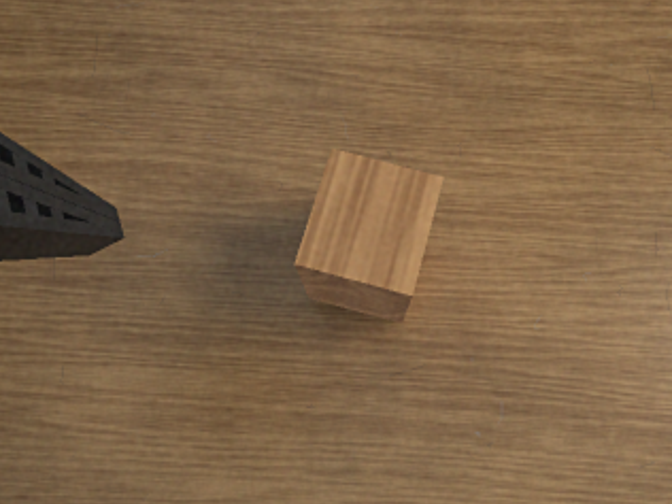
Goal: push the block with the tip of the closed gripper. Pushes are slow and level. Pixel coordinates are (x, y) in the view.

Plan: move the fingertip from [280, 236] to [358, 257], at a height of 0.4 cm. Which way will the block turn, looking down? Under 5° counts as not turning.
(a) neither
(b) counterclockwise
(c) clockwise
a
